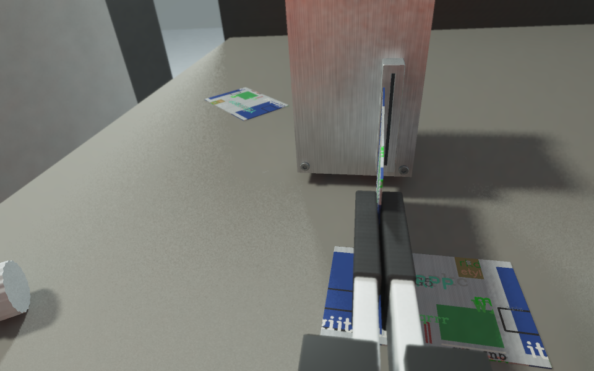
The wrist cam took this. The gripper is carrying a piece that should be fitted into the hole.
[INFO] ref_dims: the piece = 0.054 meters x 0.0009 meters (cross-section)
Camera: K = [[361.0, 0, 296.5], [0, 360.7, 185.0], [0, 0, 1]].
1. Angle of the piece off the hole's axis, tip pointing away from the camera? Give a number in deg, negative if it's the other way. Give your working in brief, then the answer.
If it were straight, the piece would be seen about 26° from end-on
It's seen about 27° from end-on
Its tail end leans 27 - 26 = 1° further from the camera, so its tip points nearer to the camera
Answer: -1

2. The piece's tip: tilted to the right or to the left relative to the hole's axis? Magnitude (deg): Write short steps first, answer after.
Tip at [380, 134]
50 mm back along its center line: [378, 185]
If it were straight, that would be at [382, 183]
The difference has a component of 3.6 px to the left
At about 2.3 px/mm, that's 3.6 / 2.3 = 1.6 mm
Its tail end leans asin(1.6 / 50) = 2° that way, so its tip points to the right
Answer: 2° right

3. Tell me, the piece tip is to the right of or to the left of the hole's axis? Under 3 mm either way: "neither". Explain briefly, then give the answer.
Tip at [380, 134], hole at [389, 123]
Gap along the axis ≈ 4.1 mm
Pushed straight in, it lands at [380, 131]
Its miss has a component of 9.2 px to the left
Scale that way ≈ 1.84 px/mm
Offset = 9.2 / 1.84 = 5.0 mm
Answer: left

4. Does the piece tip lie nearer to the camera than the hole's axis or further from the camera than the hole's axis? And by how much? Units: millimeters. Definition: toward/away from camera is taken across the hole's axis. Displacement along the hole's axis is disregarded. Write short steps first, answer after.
Tip at [380, 134], hole at [389, 123]
Gap along the axis ≈ 4.1 mm
Pushed straight in, it lands at [380, 131]
Its miss has a component of 7.6 px further from the camera
Scale that way ≈ 1.64 px/mm
Offset = 7.6 / 1.64 = 4.6 mm
Answer: 4.6 mm further
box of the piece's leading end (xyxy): [377, 90, 384, 173]
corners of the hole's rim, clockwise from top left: [391, 75], [394, 75], [387, 164], [384, 164]
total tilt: 2°
